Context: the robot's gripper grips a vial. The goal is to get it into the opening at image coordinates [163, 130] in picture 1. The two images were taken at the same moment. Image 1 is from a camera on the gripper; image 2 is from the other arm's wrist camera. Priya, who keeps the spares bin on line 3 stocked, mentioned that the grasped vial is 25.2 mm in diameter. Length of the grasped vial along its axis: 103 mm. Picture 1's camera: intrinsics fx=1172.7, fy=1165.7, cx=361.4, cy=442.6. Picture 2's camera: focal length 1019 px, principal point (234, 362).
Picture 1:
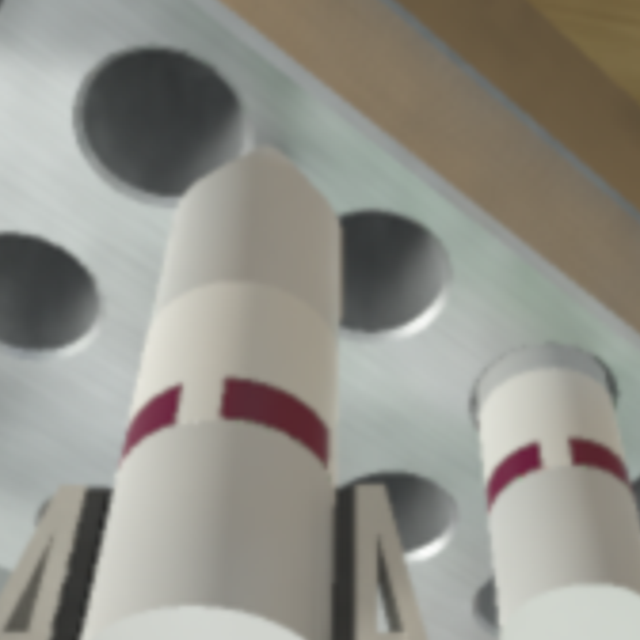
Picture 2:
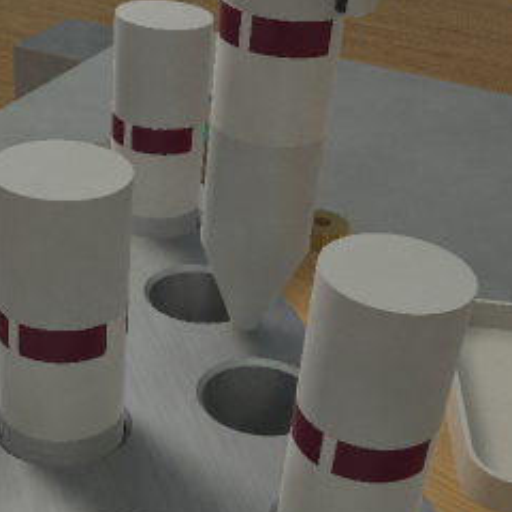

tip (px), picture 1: (266, 162)
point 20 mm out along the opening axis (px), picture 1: (145, 196)
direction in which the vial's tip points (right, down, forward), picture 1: [0.00, -0.68, 0.73]
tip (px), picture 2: (244, 323)
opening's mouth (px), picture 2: (200, 292)
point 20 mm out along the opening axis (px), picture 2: (206, 222)
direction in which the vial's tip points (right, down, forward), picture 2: [-0.10, 0.82, 0.57]
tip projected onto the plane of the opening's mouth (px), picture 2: (244, 323)
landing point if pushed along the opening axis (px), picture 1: (266, 162)

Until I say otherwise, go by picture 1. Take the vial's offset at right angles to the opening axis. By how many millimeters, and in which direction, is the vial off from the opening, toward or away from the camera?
1 mm away from the camera

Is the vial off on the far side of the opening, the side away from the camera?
Yes

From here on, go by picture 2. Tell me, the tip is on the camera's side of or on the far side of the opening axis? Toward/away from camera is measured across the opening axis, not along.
camera's side

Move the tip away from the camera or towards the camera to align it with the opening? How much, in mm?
12 mm away
